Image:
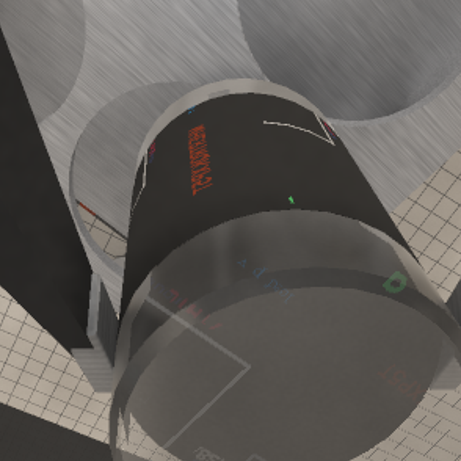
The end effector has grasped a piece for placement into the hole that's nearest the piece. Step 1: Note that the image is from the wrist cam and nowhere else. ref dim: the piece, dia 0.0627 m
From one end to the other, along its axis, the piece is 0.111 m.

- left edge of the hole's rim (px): (68, 185)
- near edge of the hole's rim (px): (190, 83)
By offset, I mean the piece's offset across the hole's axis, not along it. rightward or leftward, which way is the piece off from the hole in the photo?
rightward
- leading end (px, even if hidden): (242, 188)
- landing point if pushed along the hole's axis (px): (242, 185)
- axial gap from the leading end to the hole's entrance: 2.8 mm
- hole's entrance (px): (182, 199)
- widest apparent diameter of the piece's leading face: 198 px
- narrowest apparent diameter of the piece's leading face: 190 px
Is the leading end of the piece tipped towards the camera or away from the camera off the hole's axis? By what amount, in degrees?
towards, 0.4°
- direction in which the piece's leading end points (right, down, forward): [-0.13, -0.59, 0.79]
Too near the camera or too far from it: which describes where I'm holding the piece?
Too near the camera.
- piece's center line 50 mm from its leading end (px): (261, 268)
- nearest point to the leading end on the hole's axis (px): (182, 203)
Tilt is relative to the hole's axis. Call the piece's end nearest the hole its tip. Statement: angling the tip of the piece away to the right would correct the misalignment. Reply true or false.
true
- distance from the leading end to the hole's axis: 18.6 mm
